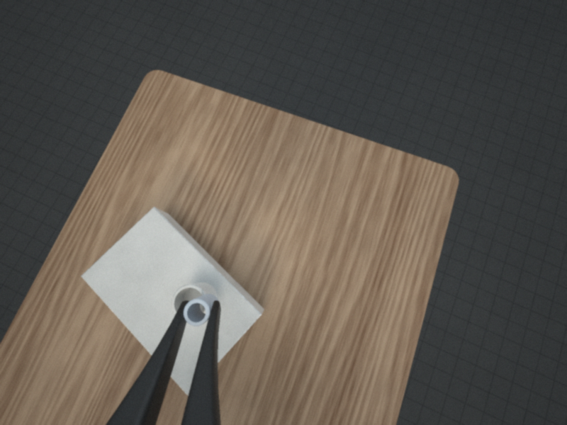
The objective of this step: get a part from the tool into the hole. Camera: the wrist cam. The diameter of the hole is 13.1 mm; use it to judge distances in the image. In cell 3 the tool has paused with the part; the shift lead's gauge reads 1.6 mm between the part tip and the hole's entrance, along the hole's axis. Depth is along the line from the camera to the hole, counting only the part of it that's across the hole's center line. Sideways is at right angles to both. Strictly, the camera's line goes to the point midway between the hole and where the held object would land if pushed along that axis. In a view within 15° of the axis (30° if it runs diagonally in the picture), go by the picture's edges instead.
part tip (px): [208, 305]
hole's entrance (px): [188, 302]
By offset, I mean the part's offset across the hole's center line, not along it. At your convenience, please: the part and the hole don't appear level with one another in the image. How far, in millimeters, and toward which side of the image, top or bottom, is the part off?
Toward the bottom, 4.1 mm
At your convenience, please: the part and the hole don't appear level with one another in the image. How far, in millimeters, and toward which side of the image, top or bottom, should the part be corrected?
Toward the top, 4.1 mm
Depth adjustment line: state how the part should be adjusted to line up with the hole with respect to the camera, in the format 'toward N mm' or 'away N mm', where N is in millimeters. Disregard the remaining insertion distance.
away 8.2 mm
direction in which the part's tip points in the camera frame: [0.00, 0.16, 0.99]
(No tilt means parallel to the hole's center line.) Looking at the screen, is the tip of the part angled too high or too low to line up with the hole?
Too high
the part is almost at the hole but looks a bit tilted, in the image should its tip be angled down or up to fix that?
its tip should be angled down.
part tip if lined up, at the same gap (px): [187, 303]
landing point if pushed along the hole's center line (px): [209, 305]
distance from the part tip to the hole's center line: 9.2 mm
